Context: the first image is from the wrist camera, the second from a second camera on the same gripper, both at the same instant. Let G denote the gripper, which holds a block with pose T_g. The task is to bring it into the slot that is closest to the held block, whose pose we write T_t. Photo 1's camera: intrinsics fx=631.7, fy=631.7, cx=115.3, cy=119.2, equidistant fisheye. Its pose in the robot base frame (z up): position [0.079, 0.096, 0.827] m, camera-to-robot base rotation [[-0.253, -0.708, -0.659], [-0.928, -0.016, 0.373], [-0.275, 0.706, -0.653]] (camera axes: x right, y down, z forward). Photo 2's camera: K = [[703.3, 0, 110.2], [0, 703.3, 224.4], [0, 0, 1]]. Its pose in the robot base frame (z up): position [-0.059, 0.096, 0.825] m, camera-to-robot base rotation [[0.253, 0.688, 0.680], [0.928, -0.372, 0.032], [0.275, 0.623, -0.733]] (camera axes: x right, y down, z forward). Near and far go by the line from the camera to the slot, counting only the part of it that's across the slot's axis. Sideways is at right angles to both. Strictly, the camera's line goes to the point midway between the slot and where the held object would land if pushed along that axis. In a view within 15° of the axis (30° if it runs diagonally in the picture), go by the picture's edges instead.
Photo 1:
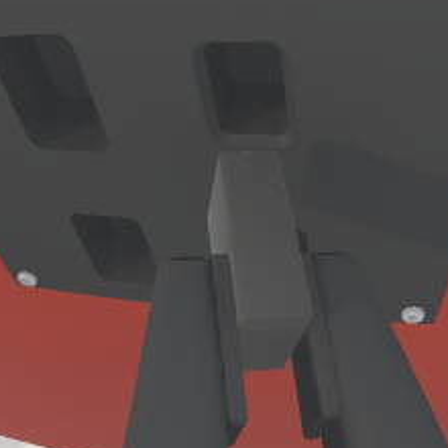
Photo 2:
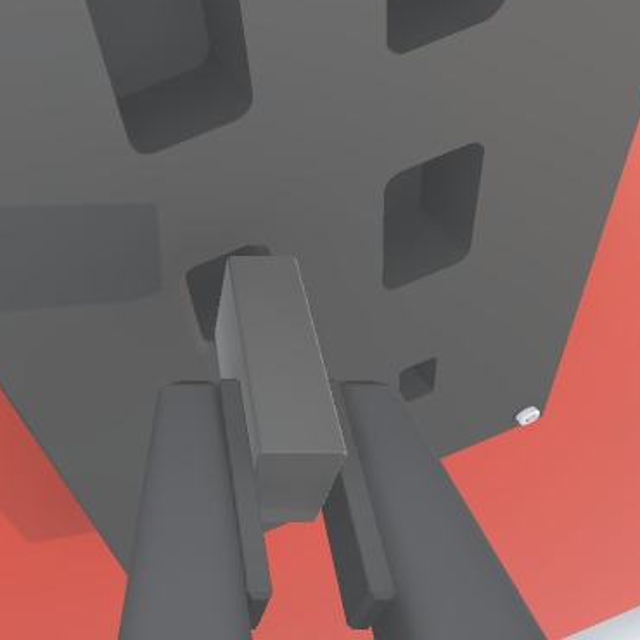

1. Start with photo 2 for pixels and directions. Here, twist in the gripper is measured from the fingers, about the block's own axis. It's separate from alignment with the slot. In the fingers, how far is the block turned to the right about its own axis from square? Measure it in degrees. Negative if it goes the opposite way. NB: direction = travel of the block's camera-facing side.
0

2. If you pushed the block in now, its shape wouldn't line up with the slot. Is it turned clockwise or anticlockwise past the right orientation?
It's turned clockwise past it.

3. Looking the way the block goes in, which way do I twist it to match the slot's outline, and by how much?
Counterclockwise, 15°

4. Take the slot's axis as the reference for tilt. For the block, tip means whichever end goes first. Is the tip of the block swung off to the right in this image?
Yes.

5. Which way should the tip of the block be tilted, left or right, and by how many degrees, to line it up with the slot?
Left, 16 degrees

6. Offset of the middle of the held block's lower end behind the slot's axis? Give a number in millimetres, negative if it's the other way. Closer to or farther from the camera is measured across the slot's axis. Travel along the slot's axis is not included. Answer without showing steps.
-9.3

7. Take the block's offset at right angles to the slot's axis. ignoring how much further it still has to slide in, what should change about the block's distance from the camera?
make it farther
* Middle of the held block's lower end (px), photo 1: (240, 186)
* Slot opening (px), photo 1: (246, 98)
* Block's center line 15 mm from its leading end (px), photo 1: (255, 277)
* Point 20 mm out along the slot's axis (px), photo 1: (222, 214)
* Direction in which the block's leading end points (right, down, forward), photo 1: [0.00, -0.69, 0.72]
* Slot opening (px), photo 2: (231, 302)
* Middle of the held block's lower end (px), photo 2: (253, 297)
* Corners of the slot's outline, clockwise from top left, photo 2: (186, 277), (259, 247), (272, 325), (207, 351)
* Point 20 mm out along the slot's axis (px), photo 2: (298, 419)
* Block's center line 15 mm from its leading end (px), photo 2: (273, 403)
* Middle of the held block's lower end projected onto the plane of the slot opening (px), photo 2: (227, 255)
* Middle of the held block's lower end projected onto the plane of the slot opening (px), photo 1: (248, 145)

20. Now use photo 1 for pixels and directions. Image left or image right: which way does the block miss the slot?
Image right

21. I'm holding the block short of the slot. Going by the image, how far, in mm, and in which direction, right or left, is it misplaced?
1.5 mm, right
